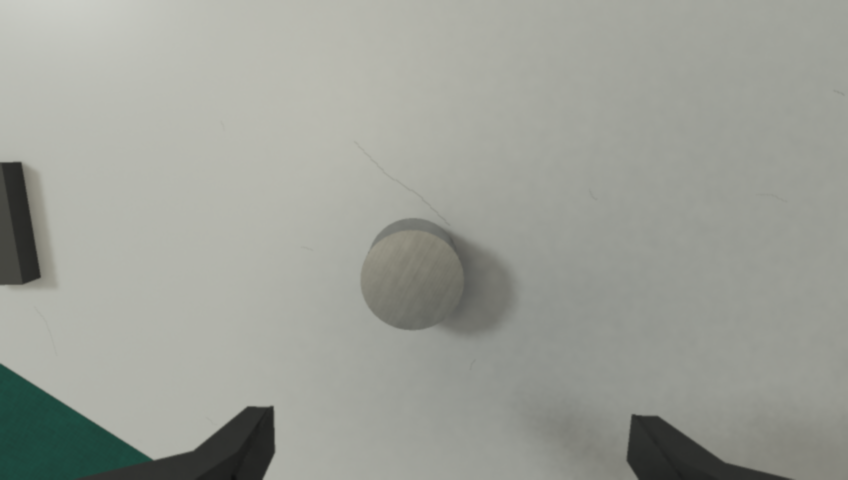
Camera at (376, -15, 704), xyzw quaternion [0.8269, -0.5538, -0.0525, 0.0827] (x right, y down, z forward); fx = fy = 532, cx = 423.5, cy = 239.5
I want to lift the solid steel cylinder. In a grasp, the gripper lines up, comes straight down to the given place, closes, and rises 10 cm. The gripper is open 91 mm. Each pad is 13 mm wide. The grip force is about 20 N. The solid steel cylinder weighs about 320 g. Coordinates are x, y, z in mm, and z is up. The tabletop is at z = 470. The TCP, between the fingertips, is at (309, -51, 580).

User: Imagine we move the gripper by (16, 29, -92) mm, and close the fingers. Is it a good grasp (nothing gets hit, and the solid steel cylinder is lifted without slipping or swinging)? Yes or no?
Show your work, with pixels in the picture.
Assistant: Open fingertips: (282, 252) and (500, 258)
Their height above the table: 17 mm
Way in: clear.
The fingers overlap it by 14 mm from their tips.
Width at the pads: 40 mm
Once gripped, the pads press on it head-on.
Weight: about 320 g
Center of mass: (412, 271), 7 mm horizontally from the middle of where it's gripped
The pads can hold that.
Answer: Yes

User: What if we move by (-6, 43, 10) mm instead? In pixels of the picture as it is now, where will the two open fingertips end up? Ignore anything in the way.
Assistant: (81, 410) and (471, 419)
